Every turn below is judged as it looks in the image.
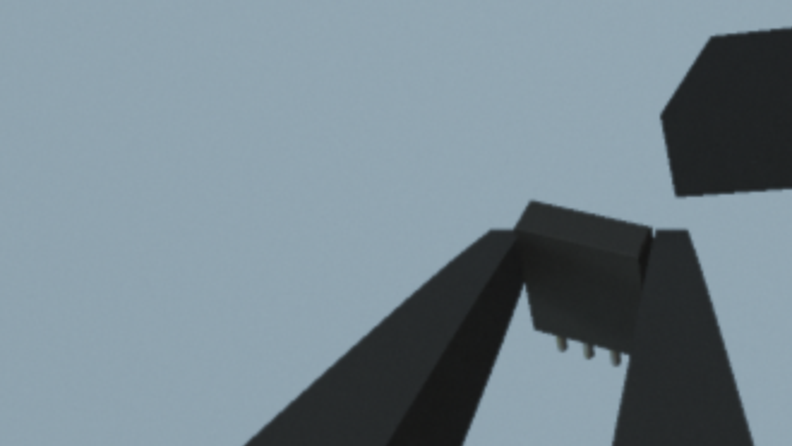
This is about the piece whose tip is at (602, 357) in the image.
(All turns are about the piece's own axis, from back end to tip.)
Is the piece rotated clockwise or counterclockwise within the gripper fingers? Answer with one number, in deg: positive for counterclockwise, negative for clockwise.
-17
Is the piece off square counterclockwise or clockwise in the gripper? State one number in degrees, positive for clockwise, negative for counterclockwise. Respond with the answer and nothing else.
17
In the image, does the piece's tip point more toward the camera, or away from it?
away
